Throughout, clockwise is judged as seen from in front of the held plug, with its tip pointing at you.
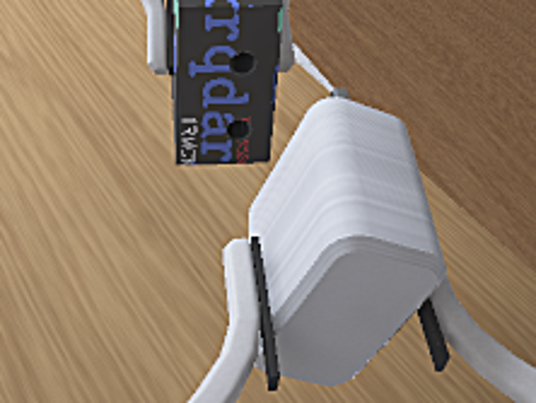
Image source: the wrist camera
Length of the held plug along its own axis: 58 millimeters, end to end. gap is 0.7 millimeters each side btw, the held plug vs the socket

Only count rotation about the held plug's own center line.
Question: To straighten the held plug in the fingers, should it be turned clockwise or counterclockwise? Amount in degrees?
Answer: clockwise, 21°
